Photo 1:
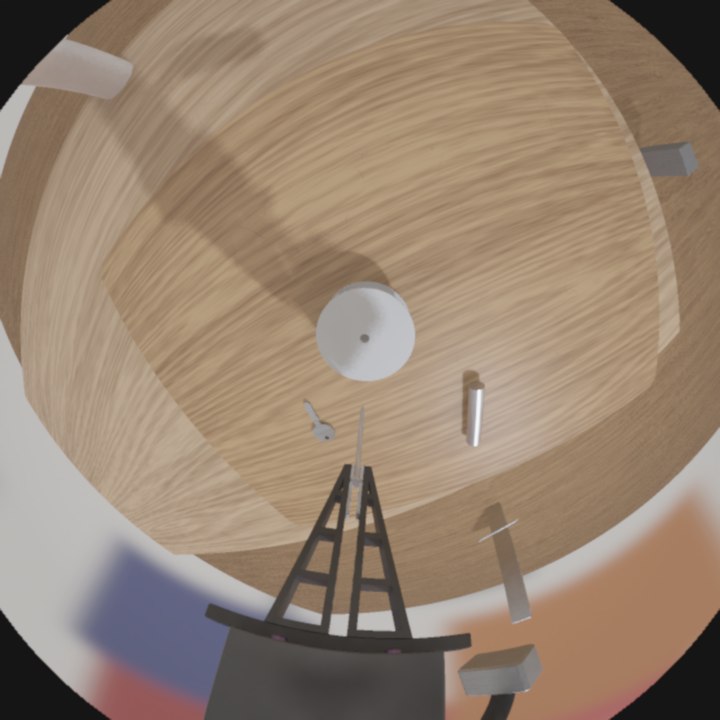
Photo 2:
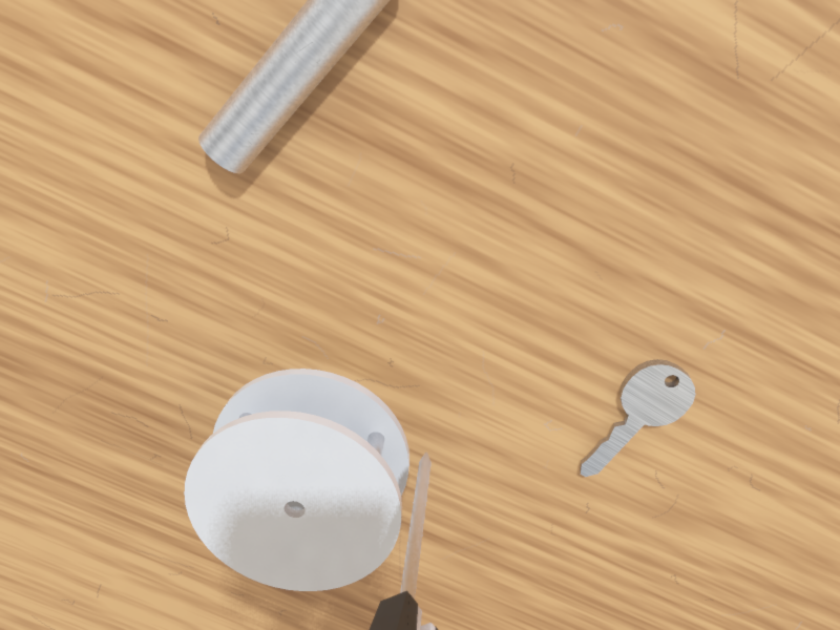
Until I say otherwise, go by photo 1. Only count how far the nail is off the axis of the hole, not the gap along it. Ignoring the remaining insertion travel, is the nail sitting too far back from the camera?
Yes.
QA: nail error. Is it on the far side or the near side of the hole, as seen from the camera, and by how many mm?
Far side, 44.4 mm
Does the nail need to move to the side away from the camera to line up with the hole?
No
